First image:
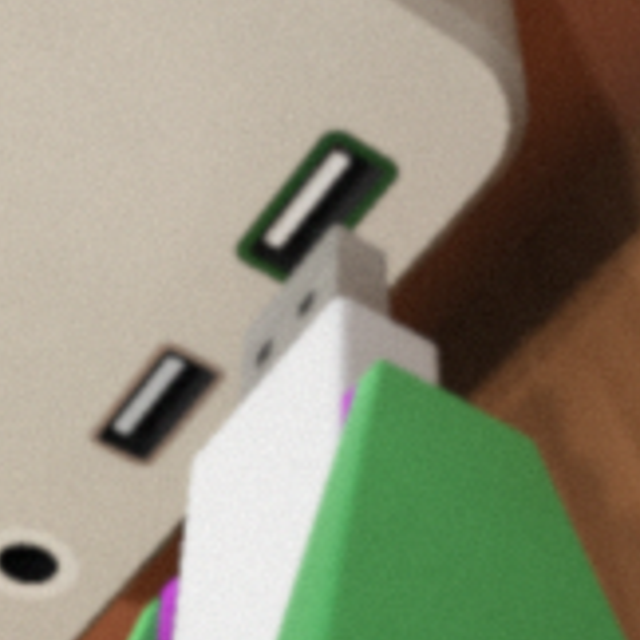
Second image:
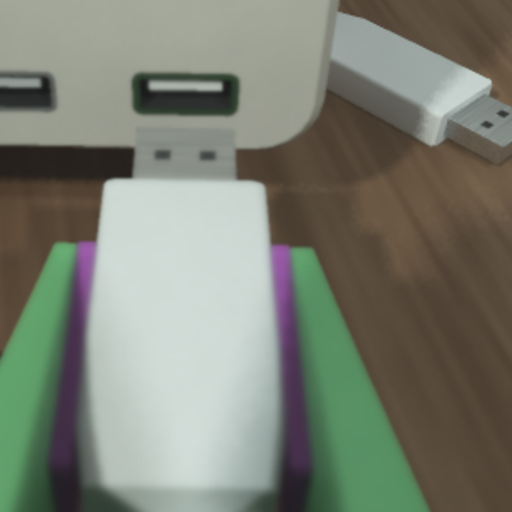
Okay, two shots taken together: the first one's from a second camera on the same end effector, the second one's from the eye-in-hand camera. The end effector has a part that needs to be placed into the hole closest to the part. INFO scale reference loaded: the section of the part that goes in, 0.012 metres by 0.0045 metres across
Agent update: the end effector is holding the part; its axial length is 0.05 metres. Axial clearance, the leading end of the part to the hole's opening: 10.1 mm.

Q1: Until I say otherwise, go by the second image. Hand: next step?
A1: It's lined up and straight, so guide it straight in.
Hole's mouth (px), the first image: (315, 212)
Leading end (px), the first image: (313, 293)
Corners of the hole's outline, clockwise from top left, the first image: (335, 139), (387, 170), (296, 279), (245, 251)
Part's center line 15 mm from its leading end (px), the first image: (309, 436)
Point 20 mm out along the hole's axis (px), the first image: (309, 384)
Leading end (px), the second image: (185, 141)
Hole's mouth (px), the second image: (185, 94)
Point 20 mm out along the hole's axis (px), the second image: (183, 192)
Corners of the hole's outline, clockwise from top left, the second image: (139, 78), (232, 80), (230, 110), (139, 108)
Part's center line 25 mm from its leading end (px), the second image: (183, 287)
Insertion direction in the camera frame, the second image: [0.02, -0.69, 0.72]
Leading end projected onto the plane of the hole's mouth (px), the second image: (186, 95)
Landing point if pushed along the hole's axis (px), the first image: (316, 211)
